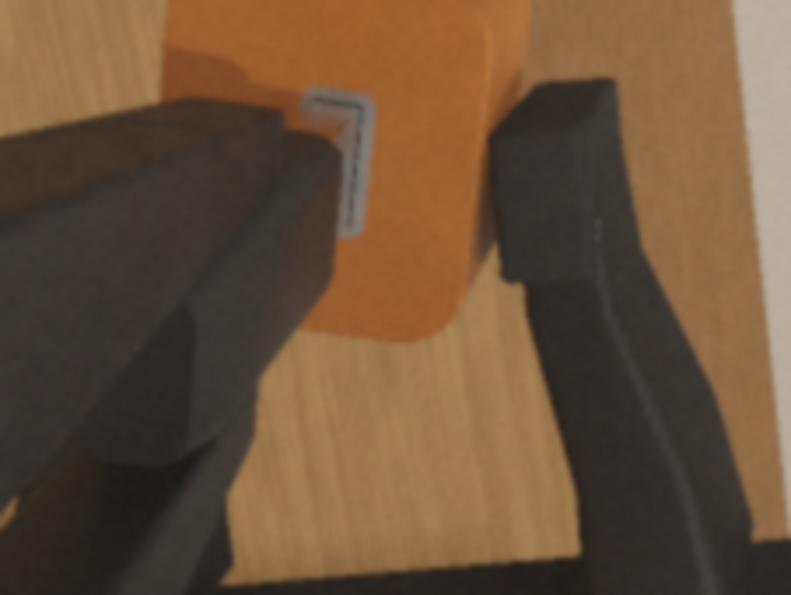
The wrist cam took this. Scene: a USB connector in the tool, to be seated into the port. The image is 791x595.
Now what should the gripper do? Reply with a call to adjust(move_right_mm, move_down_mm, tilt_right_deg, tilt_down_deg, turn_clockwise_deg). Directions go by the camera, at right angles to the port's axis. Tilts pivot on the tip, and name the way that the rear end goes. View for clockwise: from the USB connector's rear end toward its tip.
adjust(0.0, 0.0, 0, 0, 0)
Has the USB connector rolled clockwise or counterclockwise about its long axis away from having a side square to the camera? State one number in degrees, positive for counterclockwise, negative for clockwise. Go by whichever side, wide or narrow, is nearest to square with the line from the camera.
34
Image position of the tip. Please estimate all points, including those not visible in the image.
[330, 164]
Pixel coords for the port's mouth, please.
[332, 163]
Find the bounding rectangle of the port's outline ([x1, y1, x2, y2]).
[300, 97, 363, 227]
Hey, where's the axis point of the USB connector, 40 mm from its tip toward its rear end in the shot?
[152, 363]
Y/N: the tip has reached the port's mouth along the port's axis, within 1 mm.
yes
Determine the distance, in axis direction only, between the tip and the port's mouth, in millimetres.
0.4 mm
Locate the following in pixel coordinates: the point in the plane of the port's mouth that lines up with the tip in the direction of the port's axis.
[331, 163]
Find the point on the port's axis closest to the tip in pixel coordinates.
[330, 164]
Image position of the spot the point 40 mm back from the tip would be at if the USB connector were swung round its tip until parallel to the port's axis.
[152, 363]
